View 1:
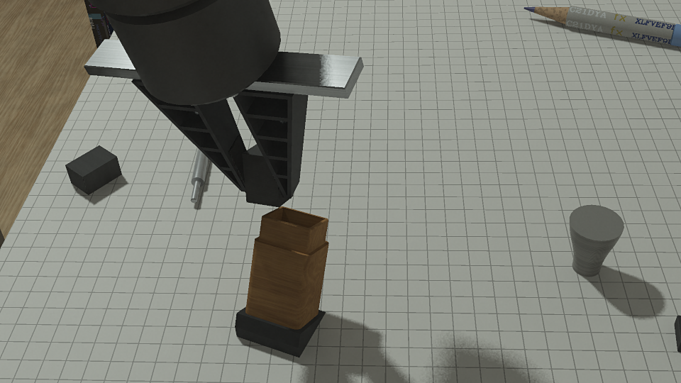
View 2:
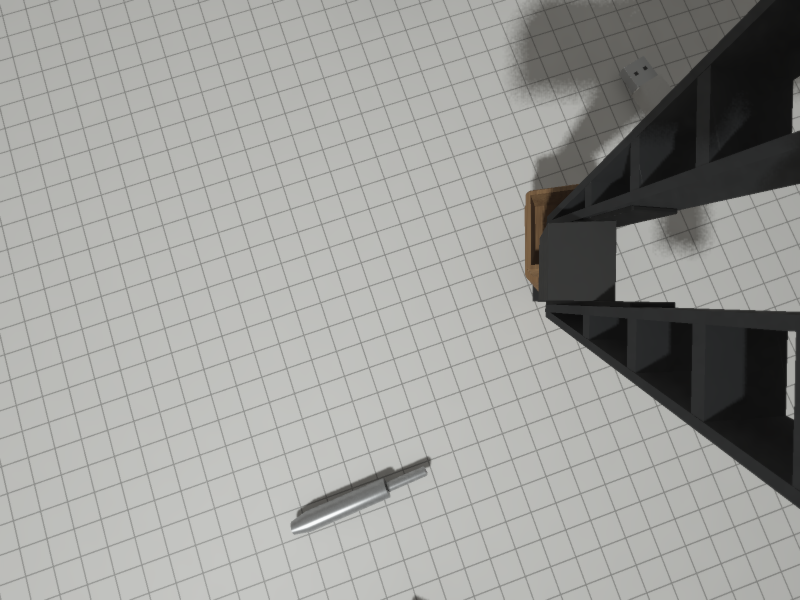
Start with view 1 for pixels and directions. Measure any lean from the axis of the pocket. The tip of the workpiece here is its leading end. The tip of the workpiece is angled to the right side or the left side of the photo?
It is angled to the right side.
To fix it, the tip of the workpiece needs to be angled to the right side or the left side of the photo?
It needs to be angled to the left side.
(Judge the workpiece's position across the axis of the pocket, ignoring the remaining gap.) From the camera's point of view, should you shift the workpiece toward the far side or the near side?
The near side
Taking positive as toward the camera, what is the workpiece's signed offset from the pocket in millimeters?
-5.6 mm
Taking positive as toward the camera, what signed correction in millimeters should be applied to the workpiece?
+5.6 mm
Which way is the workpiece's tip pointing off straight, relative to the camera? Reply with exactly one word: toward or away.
away
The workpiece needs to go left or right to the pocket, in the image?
Right
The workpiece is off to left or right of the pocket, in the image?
Left
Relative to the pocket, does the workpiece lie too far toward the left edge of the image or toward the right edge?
It lies too far toward the left edge.
